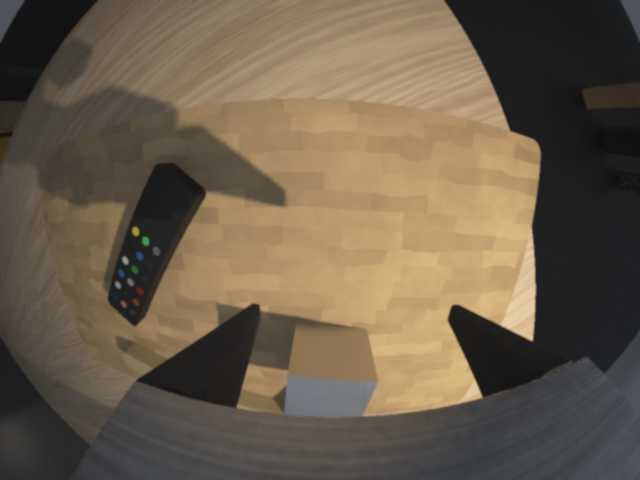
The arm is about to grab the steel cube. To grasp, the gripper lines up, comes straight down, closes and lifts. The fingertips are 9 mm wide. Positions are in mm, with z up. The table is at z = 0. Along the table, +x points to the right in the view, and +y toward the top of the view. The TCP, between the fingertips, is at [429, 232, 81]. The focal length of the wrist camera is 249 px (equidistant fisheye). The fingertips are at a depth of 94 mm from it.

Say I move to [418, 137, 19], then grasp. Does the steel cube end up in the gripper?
Yes.

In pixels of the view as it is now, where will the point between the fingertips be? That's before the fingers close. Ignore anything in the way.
[327, 367]

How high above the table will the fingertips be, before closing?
19 mm
